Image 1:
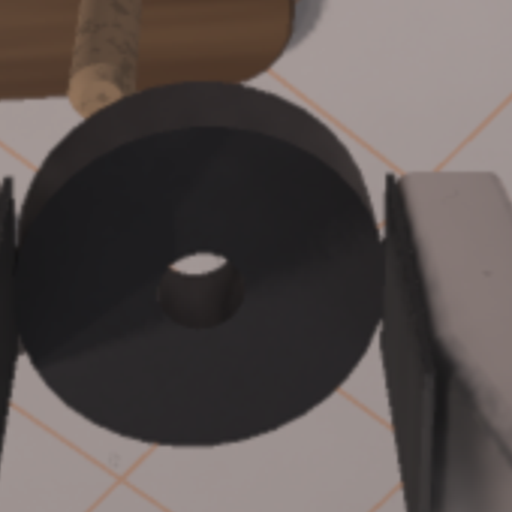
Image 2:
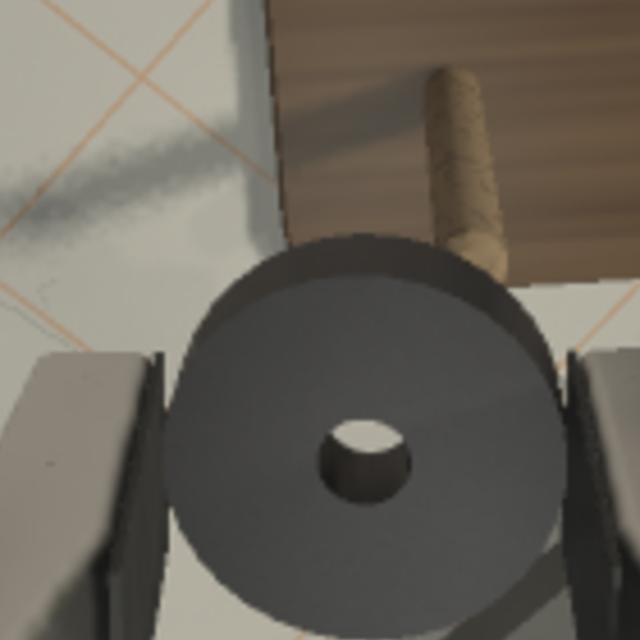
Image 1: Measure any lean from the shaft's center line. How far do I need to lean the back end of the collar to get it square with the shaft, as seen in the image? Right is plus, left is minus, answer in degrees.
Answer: -3°

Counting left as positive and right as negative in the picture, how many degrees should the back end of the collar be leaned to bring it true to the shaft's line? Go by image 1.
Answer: 3°

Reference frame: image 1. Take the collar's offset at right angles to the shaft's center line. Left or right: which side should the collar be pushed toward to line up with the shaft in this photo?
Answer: left

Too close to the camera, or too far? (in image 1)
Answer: Too close.
